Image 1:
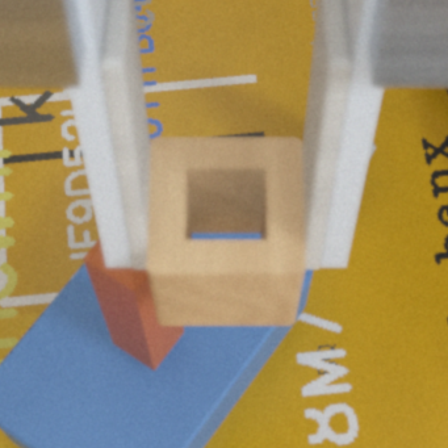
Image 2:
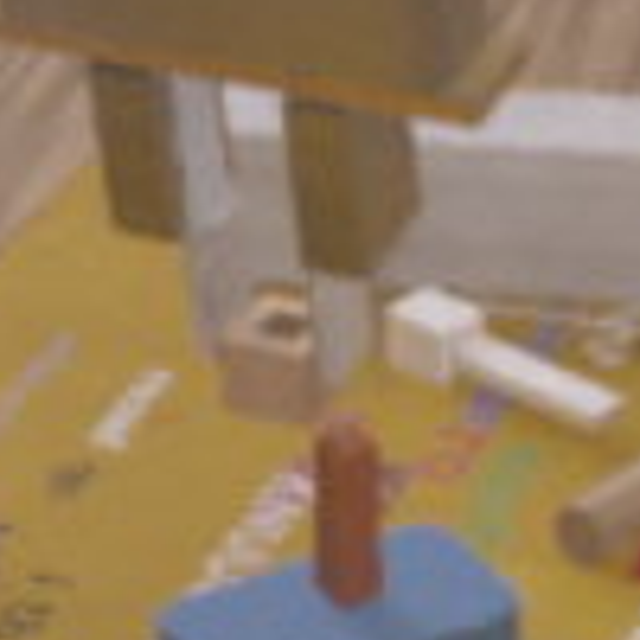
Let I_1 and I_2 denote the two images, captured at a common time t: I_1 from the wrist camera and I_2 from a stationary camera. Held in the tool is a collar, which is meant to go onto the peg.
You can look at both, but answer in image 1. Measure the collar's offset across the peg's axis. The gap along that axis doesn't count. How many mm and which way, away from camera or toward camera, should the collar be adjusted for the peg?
6 mm away from the camera.
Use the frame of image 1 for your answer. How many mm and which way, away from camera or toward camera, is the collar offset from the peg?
6 mm toward the camera.
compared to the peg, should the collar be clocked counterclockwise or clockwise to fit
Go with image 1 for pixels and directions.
clockwise
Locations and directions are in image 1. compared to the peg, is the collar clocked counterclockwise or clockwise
counterclockwise
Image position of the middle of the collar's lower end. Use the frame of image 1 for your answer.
[226, 264]
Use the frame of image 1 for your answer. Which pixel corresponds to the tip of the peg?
[126, 245]
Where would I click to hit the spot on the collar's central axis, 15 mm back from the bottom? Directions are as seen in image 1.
[226, 204]
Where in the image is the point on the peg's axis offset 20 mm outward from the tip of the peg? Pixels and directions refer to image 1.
[106, 160]
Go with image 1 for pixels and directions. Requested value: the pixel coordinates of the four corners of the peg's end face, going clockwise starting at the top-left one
[122, 219], [156, 240], [131, 272], [96, 250]
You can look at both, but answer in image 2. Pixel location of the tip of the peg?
[346, 433]
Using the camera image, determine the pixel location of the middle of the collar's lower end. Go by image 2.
[287, 397]
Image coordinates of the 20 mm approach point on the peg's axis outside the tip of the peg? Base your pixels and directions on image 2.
[344, 336]
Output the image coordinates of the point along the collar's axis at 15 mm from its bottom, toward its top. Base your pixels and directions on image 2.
[285, 326]
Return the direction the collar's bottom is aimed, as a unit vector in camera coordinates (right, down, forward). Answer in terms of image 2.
[-0.01, 0.94, 0.34]
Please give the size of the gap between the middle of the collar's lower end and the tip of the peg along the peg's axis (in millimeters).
2 mm
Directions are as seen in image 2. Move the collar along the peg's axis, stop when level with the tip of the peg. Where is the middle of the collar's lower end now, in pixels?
[287, 408]
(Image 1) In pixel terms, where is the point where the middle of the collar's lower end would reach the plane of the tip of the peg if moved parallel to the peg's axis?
[226, 271]
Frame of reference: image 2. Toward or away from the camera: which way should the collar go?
Toward the camera
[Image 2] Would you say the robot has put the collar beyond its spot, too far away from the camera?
Yes
